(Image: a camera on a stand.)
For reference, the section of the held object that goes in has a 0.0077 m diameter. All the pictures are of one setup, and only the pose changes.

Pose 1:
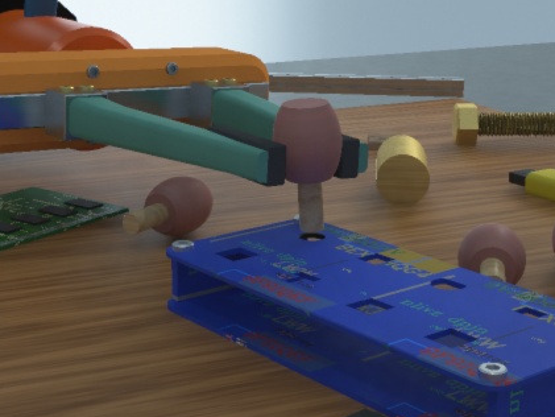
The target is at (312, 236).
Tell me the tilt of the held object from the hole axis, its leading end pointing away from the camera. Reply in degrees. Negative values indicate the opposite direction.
2
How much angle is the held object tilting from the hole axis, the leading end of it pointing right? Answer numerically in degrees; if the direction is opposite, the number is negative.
3
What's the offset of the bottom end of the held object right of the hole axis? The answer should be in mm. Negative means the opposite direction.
0.0

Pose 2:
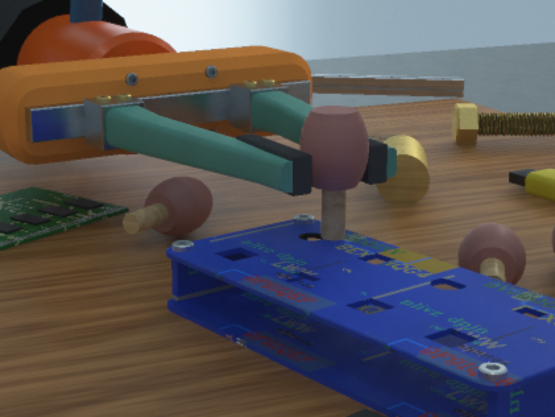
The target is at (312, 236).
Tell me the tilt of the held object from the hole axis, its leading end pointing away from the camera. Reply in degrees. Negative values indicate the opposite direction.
0
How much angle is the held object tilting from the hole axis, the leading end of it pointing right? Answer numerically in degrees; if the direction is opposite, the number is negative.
0
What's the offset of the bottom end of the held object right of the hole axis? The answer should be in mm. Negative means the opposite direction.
6.7

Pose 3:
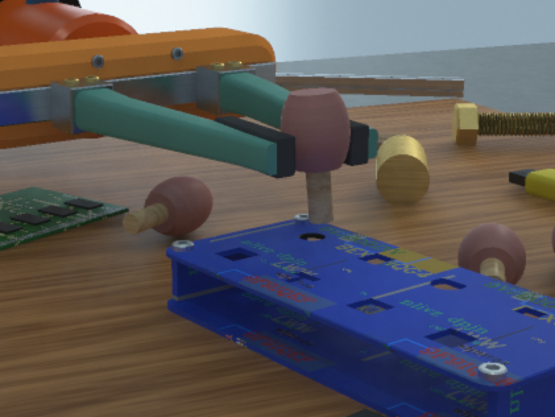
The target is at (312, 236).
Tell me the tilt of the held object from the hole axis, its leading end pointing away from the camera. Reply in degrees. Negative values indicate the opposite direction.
-2
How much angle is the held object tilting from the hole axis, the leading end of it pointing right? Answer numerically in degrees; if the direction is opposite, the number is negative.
4
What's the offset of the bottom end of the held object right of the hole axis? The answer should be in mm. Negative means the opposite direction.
2.8

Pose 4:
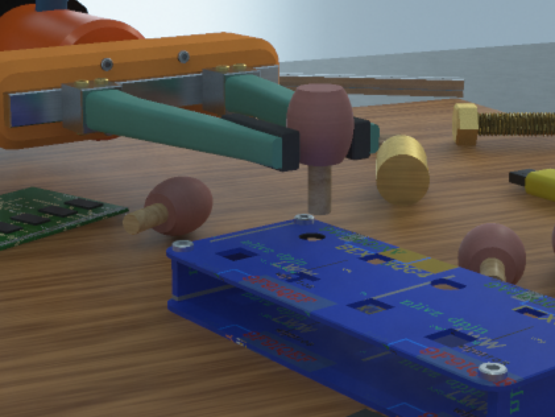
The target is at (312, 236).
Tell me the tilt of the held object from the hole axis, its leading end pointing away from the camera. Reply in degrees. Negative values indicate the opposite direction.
1
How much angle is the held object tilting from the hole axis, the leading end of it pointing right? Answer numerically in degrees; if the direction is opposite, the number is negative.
0
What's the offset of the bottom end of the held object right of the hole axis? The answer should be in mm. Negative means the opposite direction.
2.3

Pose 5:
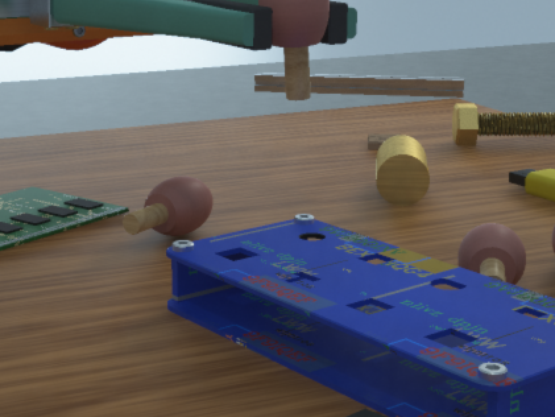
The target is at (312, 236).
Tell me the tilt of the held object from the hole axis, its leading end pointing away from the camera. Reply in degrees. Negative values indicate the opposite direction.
2
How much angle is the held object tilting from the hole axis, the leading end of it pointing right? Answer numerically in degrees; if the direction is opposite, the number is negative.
3
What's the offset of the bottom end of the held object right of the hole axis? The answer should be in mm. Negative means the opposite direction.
-4.5

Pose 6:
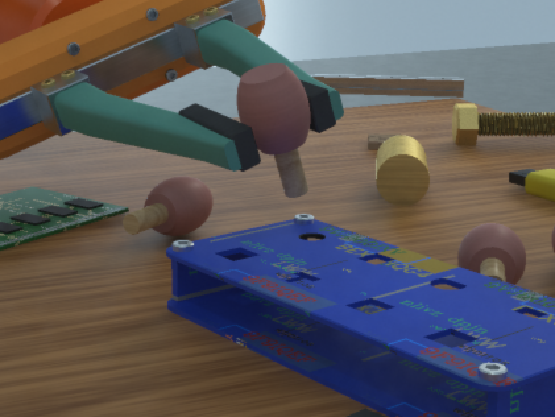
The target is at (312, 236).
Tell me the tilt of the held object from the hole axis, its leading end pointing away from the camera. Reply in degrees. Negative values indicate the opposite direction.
12
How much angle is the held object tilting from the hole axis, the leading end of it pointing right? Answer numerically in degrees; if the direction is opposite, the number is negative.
14
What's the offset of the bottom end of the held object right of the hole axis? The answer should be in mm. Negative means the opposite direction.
-4.8
